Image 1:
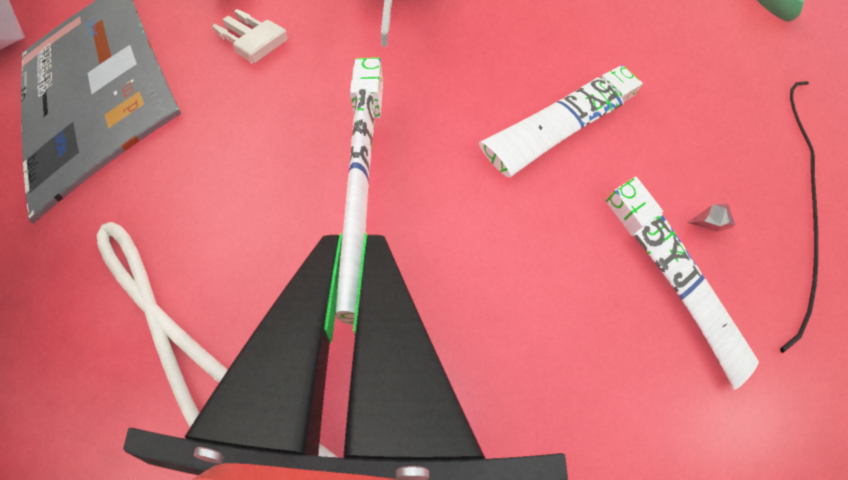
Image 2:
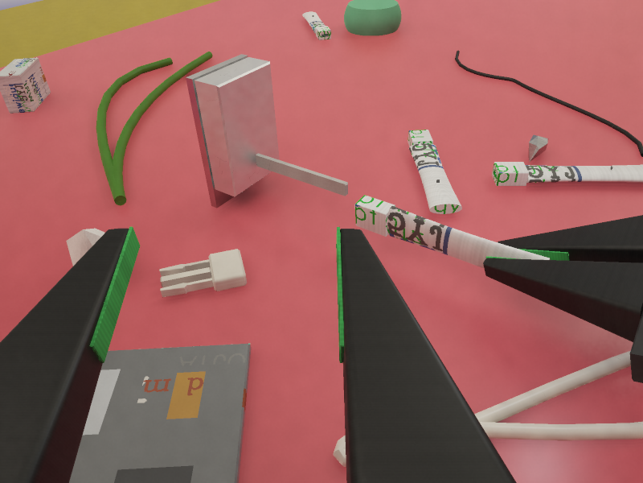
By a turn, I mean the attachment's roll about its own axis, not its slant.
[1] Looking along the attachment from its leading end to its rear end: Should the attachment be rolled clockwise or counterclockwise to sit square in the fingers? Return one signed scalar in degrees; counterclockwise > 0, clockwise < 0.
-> 0

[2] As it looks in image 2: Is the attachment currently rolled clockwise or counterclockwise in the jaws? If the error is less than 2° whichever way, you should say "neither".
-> neither
